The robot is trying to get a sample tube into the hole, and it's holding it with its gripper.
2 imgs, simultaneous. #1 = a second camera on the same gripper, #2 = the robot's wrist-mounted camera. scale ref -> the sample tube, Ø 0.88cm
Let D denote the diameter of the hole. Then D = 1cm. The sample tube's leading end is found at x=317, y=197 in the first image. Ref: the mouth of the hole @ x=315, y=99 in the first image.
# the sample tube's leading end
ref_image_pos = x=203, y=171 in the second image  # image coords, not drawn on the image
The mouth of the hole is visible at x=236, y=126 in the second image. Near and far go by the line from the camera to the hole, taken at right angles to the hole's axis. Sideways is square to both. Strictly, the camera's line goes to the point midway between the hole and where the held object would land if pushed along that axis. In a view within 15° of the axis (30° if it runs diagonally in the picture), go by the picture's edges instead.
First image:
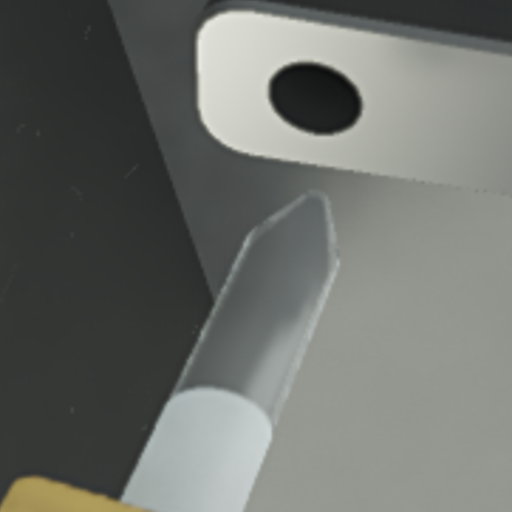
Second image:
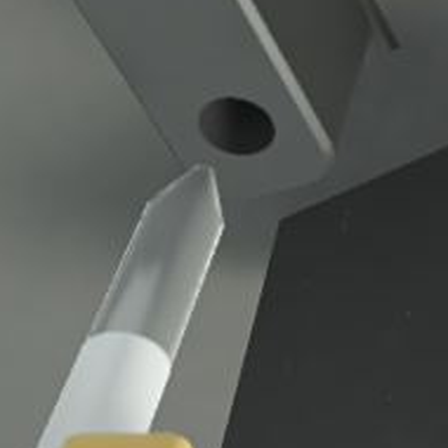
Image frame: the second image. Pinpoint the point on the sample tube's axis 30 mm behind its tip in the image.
x=119, y=377
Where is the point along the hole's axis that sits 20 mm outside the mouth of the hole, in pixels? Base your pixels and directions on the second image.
x=192, y=239
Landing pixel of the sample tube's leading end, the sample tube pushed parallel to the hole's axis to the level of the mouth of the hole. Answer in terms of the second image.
x=232, y=101
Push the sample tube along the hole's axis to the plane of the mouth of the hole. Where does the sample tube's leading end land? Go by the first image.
x=353, y=115
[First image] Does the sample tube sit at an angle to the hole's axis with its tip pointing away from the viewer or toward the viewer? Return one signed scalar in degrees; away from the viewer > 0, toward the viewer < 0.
0
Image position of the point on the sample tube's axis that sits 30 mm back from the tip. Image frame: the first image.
x=209, y=443
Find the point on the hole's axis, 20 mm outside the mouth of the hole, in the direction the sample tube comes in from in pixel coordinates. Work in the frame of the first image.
x=252, y=231
